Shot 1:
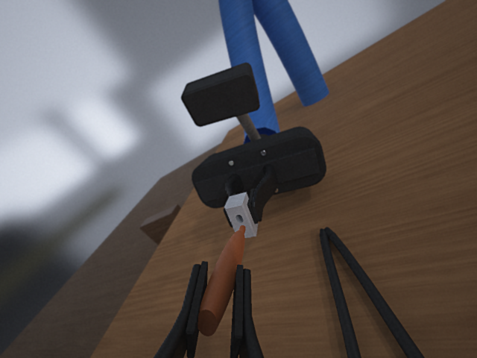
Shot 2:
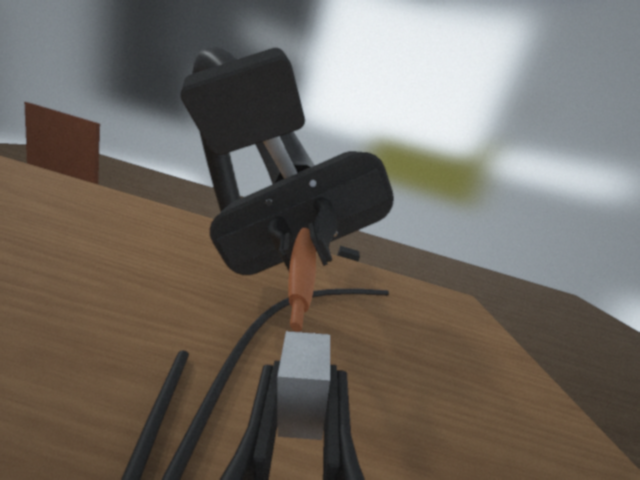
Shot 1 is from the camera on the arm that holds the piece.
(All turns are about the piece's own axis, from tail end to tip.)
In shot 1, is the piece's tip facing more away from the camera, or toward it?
away
